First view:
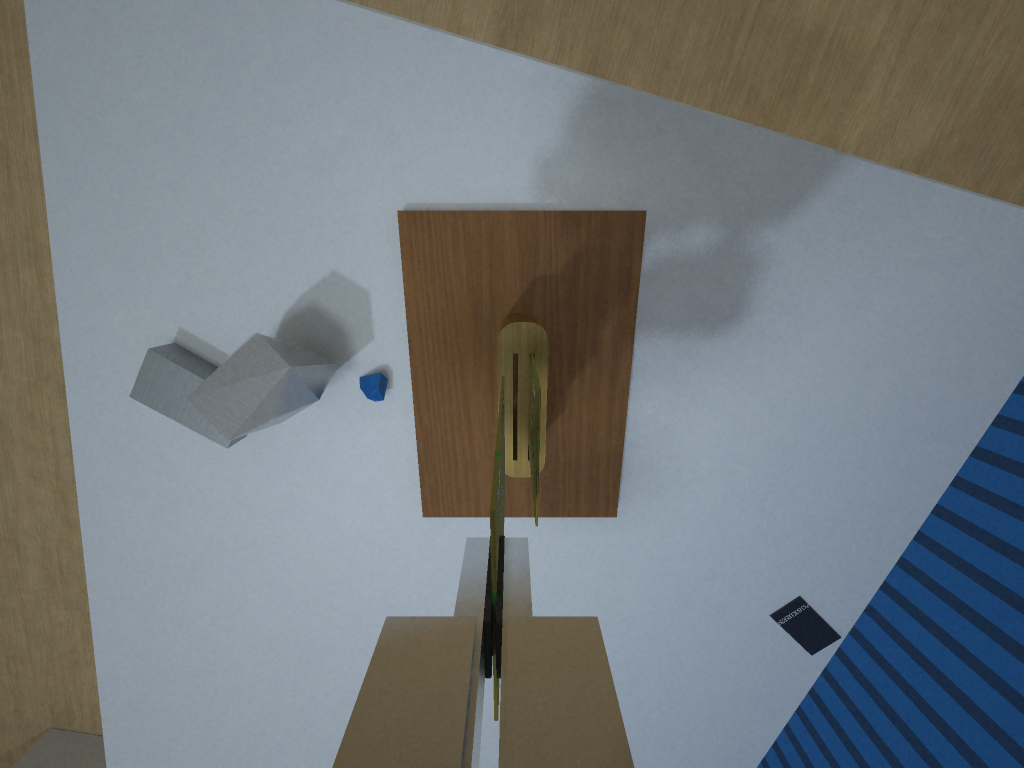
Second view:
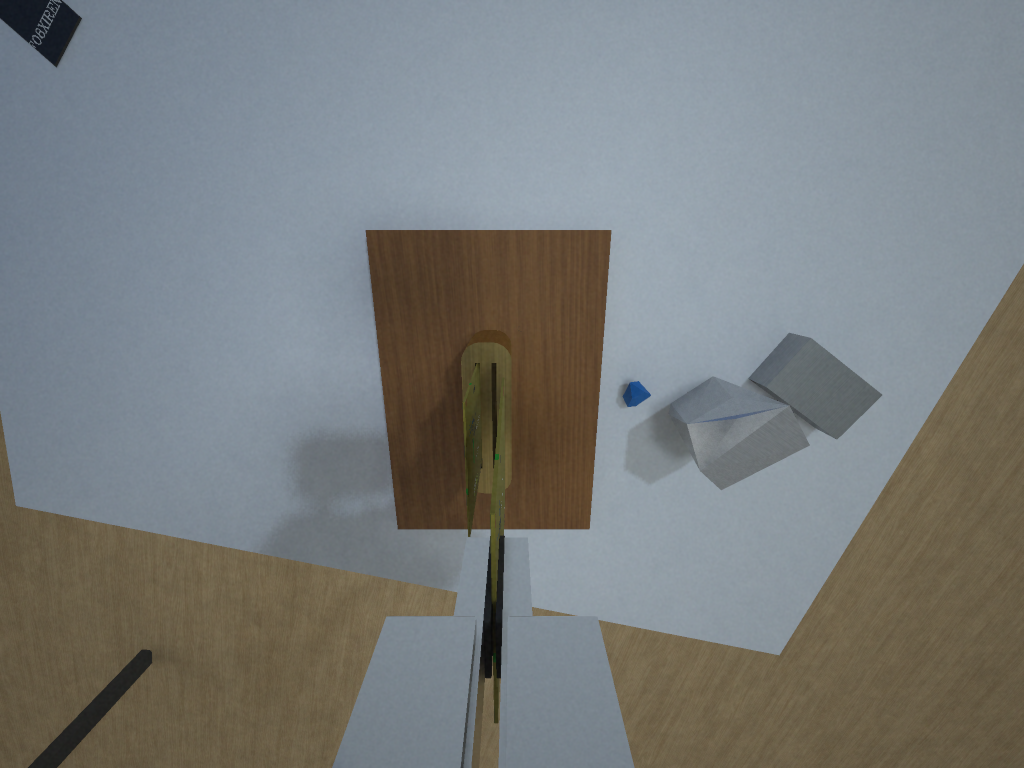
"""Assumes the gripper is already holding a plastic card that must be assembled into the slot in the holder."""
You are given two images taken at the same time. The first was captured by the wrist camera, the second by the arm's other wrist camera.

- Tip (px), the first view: (503, 437)
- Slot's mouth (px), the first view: (515, 409)
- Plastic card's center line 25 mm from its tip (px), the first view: (502, 468)
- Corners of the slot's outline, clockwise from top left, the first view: (512, 353), (517, 353), (517, 460), (512, 460)
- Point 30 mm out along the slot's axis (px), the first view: (515, 436)
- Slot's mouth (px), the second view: (494, 418)
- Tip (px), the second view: (503, 439)
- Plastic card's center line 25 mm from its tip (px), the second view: (502, 470)
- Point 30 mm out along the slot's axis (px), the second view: (491, 446)
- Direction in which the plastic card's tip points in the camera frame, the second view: [0.00, -0.30, 0.95]
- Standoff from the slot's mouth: 28 mm
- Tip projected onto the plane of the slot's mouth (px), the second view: (504, 414)
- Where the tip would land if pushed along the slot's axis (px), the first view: (504, 413)
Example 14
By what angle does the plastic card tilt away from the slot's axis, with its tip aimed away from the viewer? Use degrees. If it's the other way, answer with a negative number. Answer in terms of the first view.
0
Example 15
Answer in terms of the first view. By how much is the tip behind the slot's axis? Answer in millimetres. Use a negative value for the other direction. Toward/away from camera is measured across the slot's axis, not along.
2
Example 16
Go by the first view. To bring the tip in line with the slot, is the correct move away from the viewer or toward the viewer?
Toward
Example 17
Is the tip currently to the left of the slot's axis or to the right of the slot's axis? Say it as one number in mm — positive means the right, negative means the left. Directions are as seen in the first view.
-5
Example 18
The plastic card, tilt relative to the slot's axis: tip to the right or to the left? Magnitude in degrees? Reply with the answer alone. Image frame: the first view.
0°
